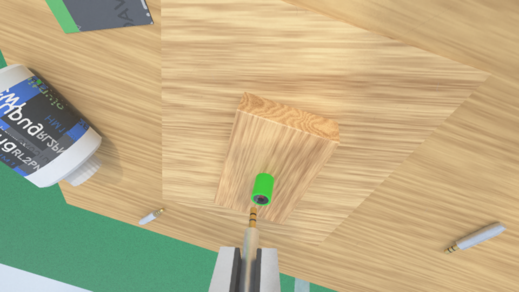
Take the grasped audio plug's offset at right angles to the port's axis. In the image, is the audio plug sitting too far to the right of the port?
No

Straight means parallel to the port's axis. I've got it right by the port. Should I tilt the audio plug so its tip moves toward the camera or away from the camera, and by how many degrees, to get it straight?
Tip toward the camera, 5.2°

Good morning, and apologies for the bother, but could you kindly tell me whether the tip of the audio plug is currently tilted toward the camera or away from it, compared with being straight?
Away

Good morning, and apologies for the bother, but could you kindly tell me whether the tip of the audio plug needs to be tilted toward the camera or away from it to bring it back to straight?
Toward

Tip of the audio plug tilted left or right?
Left

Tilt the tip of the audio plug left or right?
Right

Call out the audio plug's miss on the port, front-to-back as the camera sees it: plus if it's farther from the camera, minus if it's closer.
-2.2 mm

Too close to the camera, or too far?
Too close.

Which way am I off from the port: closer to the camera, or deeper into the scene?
Closer to the camera.
